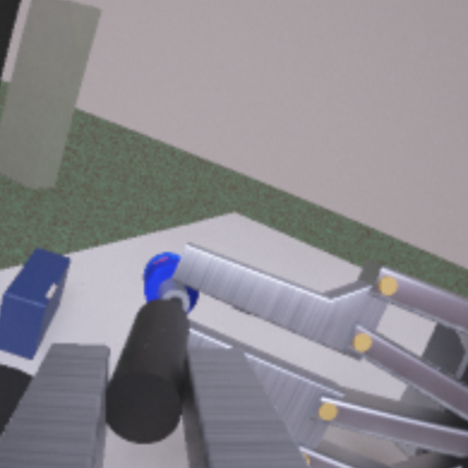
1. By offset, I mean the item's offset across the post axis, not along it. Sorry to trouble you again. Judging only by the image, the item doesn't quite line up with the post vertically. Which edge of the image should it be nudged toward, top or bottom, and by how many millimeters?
Top, 1.0 mm
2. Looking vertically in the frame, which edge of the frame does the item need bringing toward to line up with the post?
The top edge
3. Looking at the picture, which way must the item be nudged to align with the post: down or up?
Up
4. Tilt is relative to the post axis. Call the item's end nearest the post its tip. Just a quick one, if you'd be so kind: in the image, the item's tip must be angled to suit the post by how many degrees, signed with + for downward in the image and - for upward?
+3°
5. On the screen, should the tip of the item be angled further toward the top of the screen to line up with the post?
No
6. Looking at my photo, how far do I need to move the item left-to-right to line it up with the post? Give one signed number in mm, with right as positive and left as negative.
+3.7 mm
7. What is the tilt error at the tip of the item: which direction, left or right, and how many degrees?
Right, 6°
